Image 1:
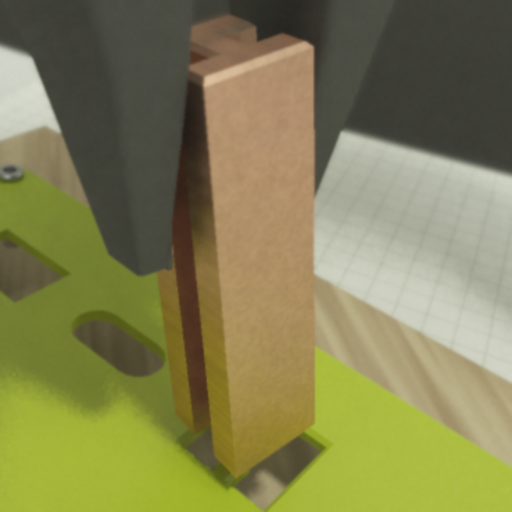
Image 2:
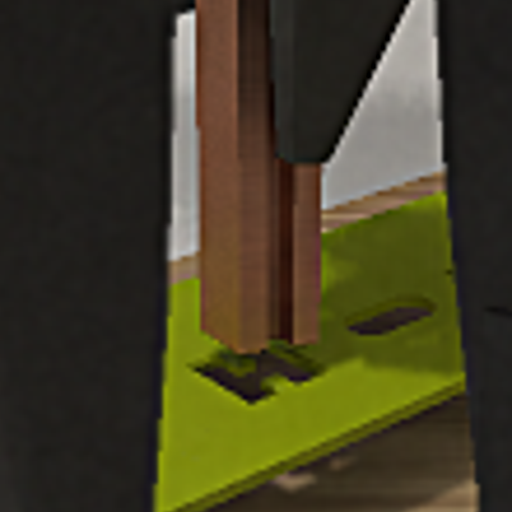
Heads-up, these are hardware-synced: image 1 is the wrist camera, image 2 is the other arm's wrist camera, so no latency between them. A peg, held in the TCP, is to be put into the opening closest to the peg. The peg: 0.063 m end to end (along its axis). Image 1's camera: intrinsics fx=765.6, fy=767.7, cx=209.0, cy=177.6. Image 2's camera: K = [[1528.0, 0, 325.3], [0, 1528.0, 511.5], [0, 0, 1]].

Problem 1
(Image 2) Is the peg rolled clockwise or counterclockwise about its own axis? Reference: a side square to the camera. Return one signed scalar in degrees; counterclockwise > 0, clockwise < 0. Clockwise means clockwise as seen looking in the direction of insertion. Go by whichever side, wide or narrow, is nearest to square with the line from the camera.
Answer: 27
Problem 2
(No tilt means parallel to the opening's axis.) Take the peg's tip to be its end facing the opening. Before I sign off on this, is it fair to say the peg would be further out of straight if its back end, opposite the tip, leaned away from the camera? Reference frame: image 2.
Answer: Yes
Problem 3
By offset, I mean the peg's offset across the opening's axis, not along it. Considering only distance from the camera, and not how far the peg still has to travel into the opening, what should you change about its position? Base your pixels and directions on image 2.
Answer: Move it closer to the camera
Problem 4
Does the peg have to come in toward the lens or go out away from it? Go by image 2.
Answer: in
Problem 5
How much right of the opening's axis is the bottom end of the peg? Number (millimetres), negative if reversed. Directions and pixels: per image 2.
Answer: 0.2
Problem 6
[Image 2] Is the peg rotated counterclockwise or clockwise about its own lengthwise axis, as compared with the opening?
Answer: Clockwise
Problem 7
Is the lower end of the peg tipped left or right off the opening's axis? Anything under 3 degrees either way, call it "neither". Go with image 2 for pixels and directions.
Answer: neither
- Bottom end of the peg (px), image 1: (244, 422)
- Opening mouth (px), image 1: (254, 442)
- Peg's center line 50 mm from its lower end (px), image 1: (224, 140)
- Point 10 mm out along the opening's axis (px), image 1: (262, 397)
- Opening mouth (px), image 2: (258, 367)
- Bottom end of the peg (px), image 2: (258, 338)
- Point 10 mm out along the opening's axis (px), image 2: (257, 316)
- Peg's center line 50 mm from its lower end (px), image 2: (259, 44)
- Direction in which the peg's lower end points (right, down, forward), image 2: [-0.02, 0.91, 0.41]
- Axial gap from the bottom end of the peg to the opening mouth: 4.6 mm
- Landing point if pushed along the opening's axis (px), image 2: (259, 361)
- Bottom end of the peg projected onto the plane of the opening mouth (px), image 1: (241, 442)
